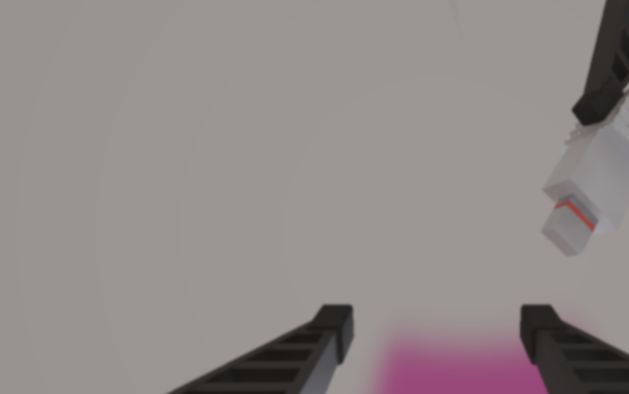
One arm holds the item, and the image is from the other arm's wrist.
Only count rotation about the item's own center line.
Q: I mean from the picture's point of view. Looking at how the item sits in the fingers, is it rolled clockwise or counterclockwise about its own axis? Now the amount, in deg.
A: Counterclockwise, 7°

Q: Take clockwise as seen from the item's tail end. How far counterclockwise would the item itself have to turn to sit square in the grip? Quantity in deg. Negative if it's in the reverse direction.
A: 7

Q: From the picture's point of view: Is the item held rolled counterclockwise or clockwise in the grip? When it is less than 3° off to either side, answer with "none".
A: Counterclockwise
